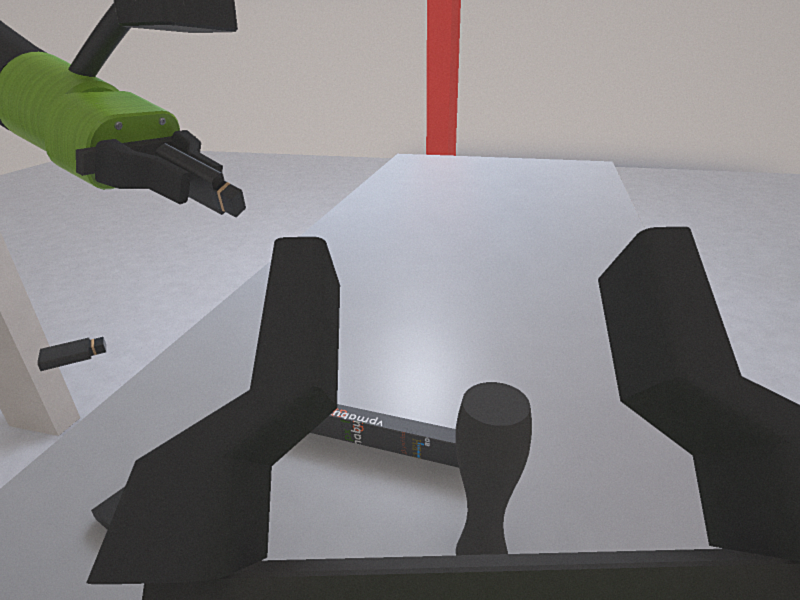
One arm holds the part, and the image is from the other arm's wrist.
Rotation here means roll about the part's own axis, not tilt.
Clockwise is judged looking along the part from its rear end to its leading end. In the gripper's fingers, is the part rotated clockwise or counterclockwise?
Clockwise
